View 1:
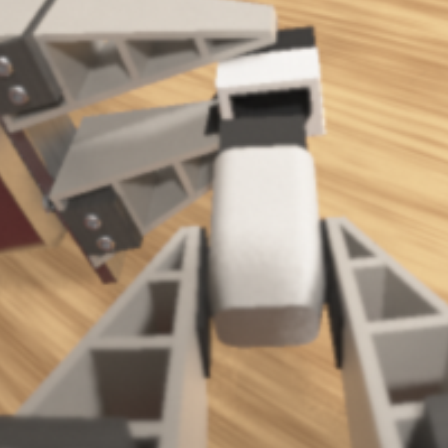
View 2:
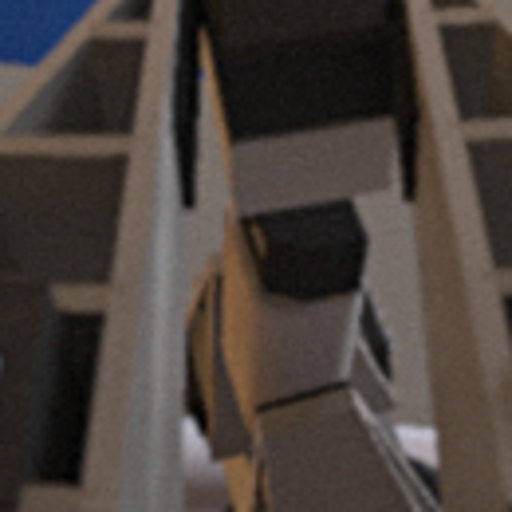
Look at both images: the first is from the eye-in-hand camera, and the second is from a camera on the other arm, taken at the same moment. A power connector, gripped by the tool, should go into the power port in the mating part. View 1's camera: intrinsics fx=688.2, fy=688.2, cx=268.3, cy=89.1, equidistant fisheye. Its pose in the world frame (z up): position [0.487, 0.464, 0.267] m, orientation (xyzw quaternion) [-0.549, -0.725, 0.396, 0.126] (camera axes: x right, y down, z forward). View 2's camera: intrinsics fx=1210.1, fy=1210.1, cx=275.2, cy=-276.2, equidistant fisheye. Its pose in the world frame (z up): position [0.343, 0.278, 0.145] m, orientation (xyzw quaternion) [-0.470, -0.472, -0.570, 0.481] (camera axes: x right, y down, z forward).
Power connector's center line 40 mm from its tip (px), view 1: (266, 292)
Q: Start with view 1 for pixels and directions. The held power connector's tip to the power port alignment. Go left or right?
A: Right
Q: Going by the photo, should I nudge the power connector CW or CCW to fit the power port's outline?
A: Nudge it 5° CCW.
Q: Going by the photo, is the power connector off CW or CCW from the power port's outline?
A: It's off 5° CW.
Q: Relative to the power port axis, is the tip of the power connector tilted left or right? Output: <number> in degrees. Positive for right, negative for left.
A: -1
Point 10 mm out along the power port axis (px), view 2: (293, 182)
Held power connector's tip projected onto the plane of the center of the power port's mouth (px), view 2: (297, 137)
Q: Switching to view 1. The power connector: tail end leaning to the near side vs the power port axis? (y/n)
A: No
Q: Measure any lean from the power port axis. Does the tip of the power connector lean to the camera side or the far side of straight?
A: It leans to the camera side, by 4°.
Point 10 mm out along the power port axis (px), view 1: (272, 139)
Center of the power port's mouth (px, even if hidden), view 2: (292, 126)
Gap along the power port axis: 9.1 mm
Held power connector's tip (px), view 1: (263, 136)
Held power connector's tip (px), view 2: (299, 189)
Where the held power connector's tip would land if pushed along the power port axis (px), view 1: (264, 111)
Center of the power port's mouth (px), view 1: (272, 111)
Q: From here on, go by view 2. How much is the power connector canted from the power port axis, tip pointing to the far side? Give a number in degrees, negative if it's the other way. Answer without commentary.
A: 0
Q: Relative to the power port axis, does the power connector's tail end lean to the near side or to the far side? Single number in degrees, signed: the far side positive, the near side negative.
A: 0
